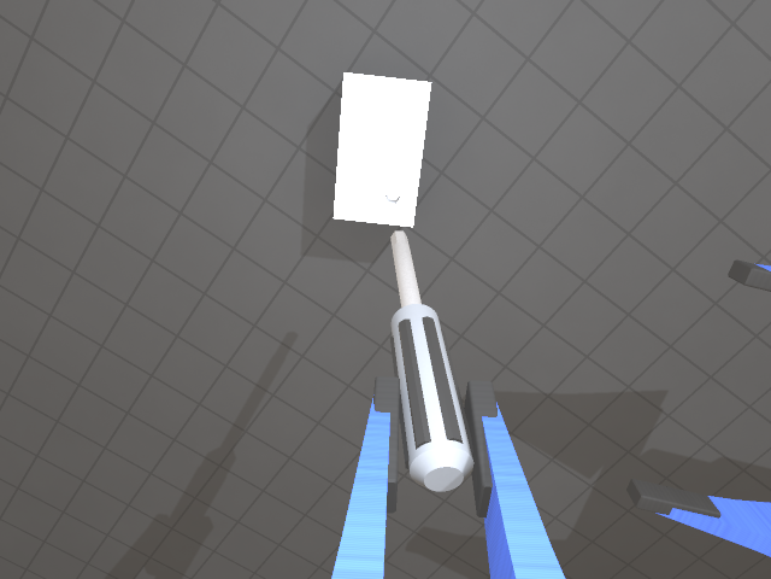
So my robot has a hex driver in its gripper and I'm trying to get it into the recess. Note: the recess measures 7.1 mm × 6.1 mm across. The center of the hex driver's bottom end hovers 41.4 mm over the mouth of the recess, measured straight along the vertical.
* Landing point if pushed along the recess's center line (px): (399, 213)
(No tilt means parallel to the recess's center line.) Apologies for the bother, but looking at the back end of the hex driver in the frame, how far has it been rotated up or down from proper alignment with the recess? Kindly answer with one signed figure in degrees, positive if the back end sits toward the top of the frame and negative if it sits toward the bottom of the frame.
-14°
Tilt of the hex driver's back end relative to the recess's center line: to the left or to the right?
Right
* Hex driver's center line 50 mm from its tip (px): (412, 312)
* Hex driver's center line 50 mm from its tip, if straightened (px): (397, 278)
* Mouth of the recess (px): (392, 197)
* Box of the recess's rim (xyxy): [385, 190, 399, 203]
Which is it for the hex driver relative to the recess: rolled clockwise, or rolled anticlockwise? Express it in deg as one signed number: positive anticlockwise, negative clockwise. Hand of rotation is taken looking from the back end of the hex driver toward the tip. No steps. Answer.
4
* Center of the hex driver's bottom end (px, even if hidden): (398, 236)
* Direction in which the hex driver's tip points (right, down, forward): [-0.07, -0.57, 0.82]
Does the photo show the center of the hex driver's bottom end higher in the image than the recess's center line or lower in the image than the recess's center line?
Lower
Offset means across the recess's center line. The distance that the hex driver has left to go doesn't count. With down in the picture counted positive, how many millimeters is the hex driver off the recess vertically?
7.8 mm
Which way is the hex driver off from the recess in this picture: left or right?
right
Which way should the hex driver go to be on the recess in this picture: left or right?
left
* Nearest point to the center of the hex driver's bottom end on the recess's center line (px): (390, 217)
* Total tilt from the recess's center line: 15 deg
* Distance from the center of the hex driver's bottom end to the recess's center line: 0.0085 m
